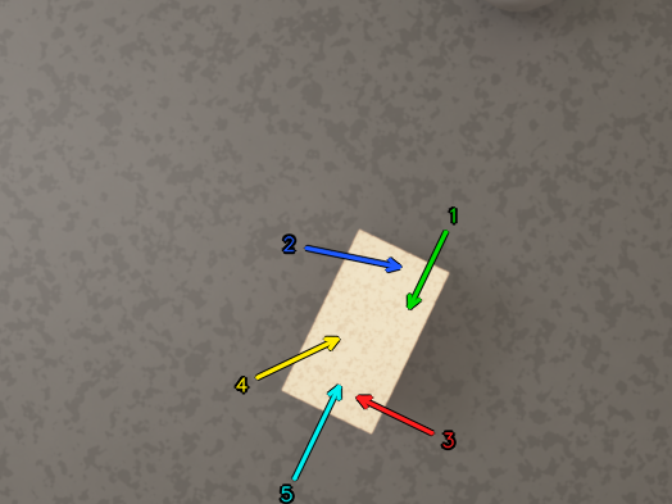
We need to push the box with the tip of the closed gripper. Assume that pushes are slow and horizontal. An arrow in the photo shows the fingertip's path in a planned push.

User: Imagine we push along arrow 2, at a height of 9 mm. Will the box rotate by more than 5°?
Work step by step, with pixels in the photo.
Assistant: The push goes from (306, 248) to (398, 267).
In the photo, it goes mostly right.
The center of mass is at (368, 326).
The push's line passes above the center of mass.
Pushing right, above the center of mass, turns it clockwise.
Answer: Yes
